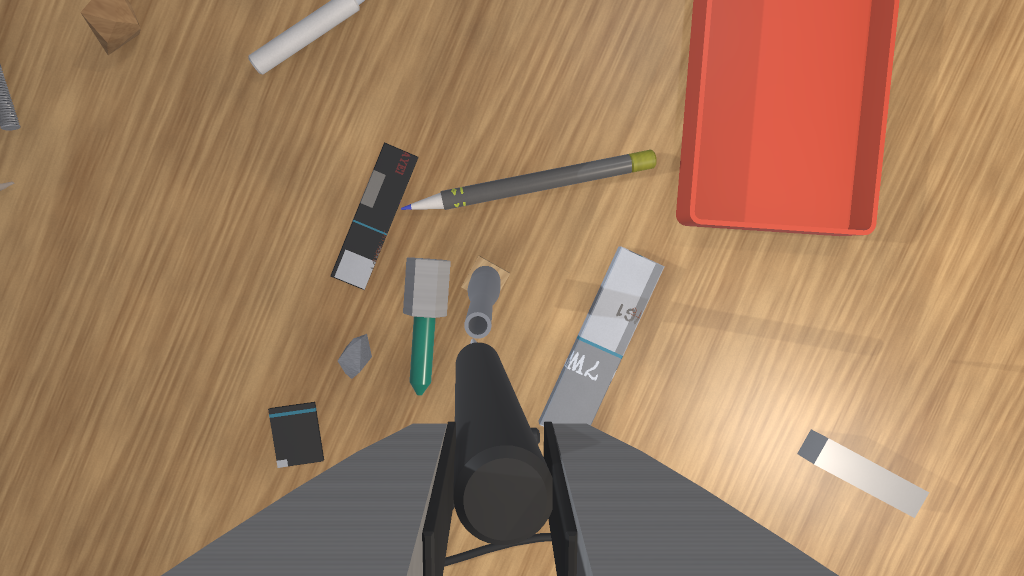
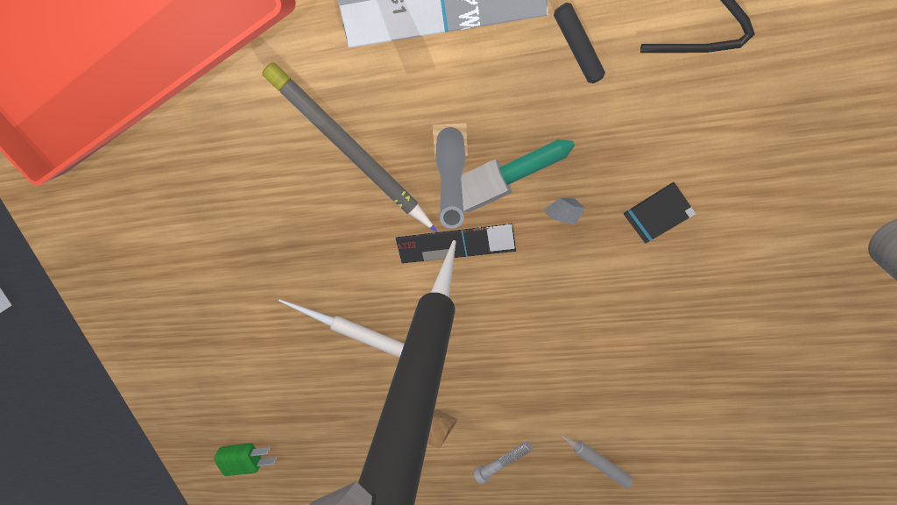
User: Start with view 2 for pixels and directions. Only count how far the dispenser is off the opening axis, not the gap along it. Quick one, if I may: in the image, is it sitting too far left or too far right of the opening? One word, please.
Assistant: right
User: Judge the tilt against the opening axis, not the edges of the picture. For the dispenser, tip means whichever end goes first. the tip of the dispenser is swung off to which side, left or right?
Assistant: right
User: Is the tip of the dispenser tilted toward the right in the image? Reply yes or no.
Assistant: yes
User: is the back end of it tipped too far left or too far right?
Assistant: left
